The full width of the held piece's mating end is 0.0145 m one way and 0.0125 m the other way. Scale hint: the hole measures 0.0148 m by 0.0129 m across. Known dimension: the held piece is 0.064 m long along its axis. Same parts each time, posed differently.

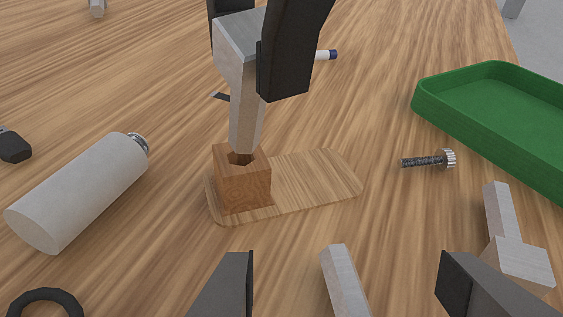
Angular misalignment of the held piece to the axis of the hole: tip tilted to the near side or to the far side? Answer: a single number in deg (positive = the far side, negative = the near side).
19.7
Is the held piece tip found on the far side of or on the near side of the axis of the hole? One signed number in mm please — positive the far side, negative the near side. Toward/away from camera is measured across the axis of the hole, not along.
-5.6
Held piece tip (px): [243, 142]
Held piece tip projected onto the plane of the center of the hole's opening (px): [244, 163]

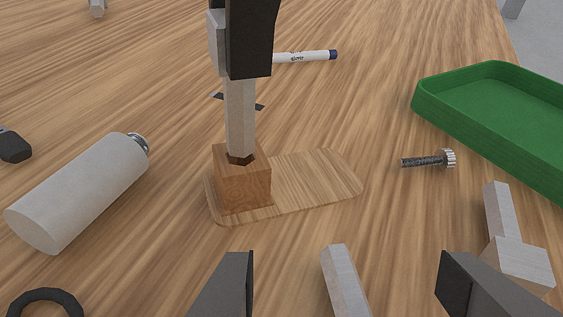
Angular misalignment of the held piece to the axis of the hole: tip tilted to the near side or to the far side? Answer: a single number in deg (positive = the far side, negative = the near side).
0.0
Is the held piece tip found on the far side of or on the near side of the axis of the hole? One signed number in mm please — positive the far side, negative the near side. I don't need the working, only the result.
0.0
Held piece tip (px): [240, 149]
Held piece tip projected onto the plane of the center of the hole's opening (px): [240, 156]

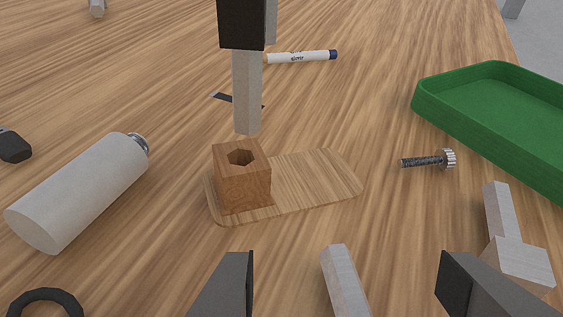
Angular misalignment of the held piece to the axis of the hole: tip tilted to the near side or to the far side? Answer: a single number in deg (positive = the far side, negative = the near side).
0.0
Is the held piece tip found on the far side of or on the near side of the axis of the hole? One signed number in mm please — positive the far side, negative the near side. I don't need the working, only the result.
3.7
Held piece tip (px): [247, 127]
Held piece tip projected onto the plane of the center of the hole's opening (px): [247, 151]

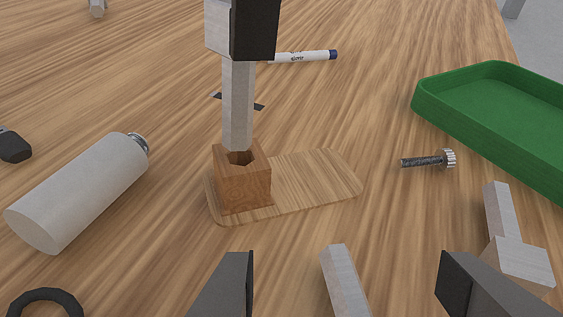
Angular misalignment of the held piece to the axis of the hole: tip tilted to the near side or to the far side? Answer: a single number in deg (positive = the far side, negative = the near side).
-7.3
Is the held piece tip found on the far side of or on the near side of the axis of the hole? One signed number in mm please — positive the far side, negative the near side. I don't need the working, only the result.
-1.4
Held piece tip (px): [237, 144]
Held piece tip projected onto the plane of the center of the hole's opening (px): [237, 157]

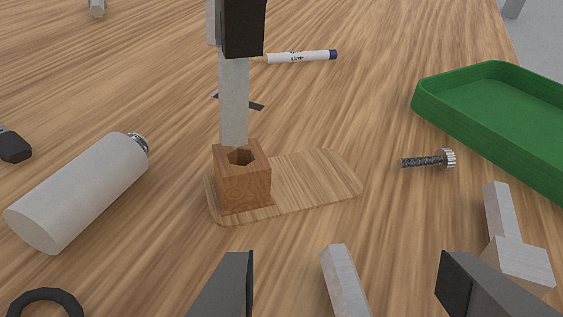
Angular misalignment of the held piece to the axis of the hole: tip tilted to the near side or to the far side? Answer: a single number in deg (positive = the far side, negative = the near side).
-20.5
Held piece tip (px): [233, 142]
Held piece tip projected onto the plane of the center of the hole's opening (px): [234, 155]

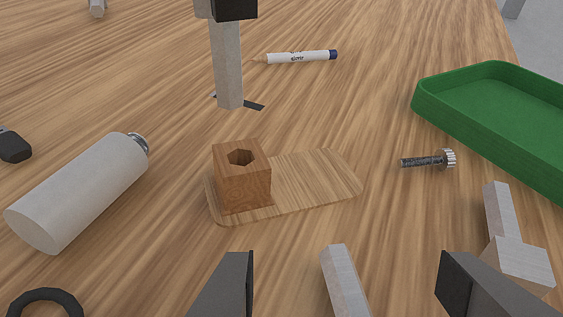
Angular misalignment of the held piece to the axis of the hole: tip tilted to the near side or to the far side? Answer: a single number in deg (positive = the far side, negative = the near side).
1.4
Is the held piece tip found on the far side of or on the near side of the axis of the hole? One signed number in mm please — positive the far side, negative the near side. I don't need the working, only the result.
16.1
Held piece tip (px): [230, 102]
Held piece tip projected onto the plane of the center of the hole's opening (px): [232, 137]
